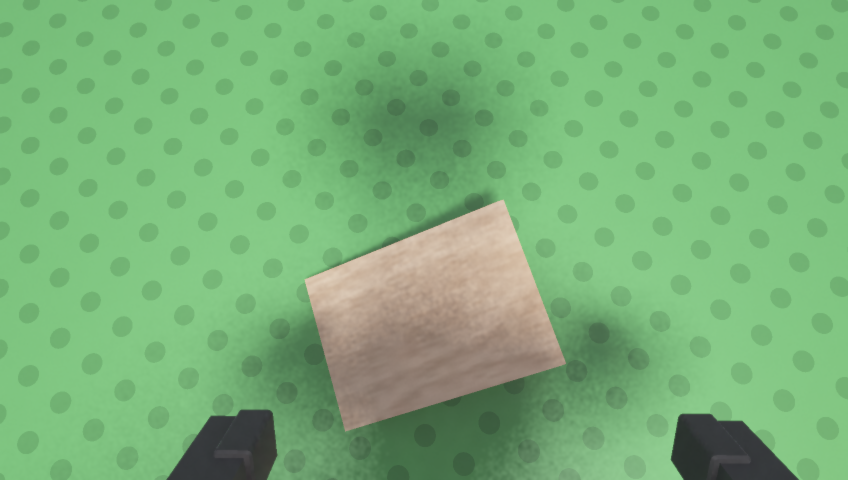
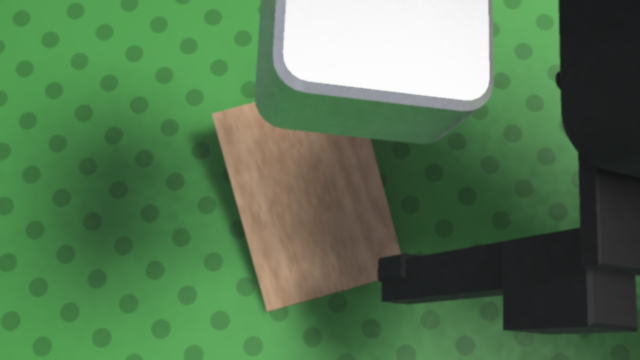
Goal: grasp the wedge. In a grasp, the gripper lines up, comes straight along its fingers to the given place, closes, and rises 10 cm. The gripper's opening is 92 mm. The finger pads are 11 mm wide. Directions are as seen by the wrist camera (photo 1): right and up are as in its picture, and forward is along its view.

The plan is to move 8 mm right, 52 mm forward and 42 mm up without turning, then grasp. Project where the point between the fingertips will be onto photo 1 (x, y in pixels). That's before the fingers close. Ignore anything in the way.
(480, 248)

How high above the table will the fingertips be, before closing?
29 mm

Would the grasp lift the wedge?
No
